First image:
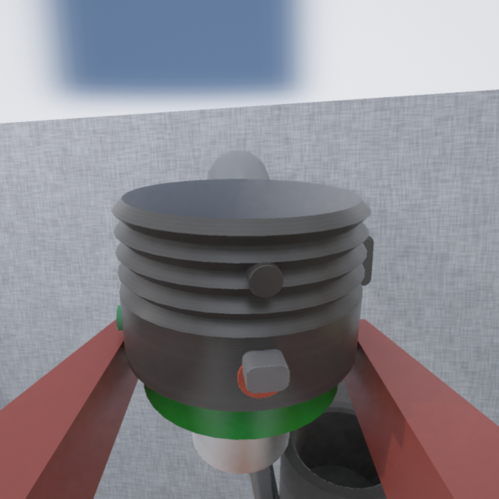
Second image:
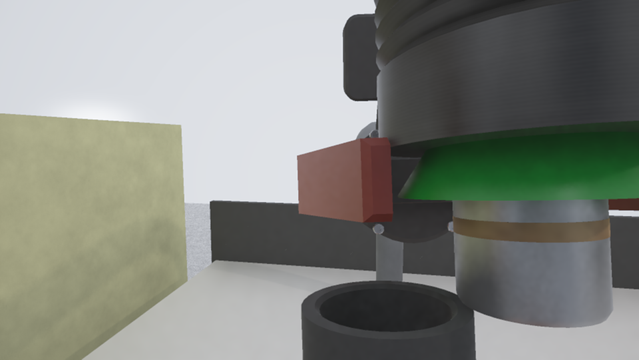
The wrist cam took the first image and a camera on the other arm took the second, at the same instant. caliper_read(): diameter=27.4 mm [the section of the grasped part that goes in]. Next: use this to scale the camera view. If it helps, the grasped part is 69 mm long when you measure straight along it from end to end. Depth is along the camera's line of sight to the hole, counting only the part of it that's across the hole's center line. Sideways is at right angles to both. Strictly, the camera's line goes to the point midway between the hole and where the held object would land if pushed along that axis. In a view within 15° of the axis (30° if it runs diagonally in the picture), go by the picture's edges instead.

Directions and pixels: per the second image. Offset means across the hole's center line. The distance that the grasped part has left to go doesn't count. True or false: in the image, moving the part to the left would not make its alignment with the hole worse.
True
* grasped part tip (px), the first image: (240, 435)
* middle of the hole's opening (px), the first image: (344, 442)
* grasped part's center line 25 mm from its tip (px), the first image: (241, 359)
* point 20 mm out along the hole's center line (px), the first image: (351, 382)
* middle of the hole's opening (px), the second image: (383, 303)
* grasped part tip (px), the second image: (527, 302)
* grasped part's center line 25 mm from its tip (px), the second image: (522, 180)
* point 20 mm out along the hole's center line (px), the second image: (380, 209)
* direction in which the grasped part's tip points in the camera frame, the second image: [0.03, 1.00, -0.01]
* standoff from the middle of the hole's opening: 0 mm
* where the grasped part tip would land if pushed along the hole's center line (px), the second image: (527, 303)
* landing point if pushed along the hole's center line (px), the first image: (240, 436)
